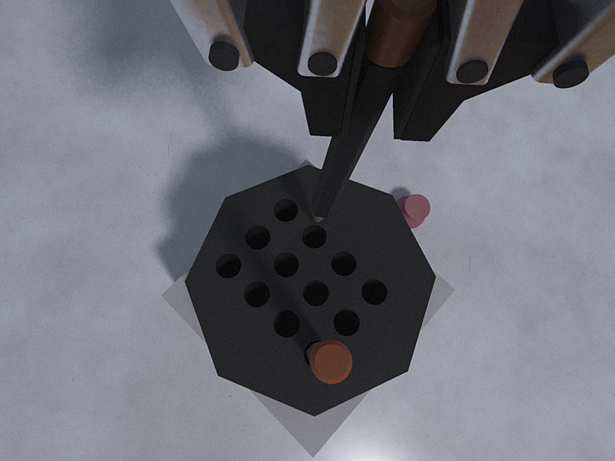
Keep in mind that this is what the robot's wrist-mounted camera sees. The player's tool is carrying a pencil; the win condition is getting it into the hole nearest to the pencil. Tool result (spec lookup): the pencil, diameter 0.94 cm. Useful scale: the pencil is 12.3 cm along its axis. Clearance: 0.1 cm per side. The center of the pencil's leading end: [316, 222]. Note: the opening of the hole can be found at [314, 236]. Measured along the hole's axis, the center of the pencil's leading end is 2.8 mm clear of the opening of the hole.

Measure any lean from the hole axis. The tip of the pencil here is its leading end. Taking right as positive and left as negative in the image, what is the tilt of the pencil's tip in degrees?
-5°

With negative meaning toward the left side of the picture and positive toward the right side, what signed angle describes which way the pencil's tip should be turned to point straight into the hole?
+5°

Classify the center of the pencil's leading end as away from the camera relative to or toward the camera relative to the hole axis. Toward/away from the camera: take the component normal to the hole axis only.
Away

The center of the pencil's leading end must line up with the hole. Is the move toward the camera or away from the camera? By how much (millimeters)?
5.8 mm toward

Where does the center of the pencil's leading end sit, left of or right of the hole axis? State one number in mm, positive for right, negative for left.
0.1

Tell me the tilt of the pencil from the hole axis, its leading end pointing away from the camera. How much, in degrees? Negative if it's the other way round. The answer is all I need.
1
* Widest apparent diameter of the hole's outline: 25 px
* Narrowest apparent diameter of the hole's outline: 24 px
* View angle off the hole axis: 16°
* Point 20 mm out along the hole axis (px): [315, 223]
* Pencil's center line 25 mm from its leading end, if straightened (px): [318, 203]
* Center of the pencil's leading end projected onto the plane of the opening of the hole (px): [315, 224]
